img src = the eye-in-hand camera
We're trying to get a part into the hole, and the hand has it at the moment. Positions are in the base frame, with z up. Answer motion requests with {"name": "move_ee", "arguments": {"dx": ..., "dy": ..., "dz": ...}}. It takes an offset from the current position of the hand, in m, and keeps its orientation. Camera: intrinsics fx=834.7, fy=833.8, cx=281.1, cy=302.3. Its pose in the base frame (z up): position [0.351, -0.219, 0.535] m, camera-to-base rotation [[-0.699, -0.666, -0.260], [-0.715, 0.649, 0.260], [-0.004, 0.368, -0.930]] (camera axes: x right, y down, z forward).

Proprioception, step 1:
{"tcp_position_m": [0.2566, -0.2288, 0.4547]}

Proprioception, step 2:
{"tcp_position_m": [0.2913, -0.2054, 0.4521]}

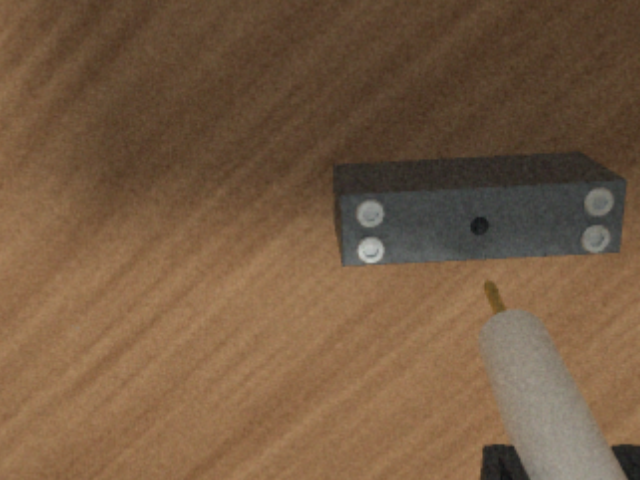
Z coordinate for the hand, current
0.4521 m
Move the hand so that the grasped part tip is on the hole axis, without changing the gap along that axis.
{"name": "move_ee", "arguments": {"dx": 0.0052, "dy": -0.0053, "dz": 0.0000}}
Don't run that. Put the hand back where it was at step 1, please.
{"name": "move_ee", "arguments": {"dx": -0.0347, "dy": -0.0234, "dz": 0.0026}}
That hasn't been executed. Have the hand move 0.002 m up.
{"name": "move_ee", "arguments": {"dx": 0.0000, "dy": 0.0000, "dz": 0.0020}}
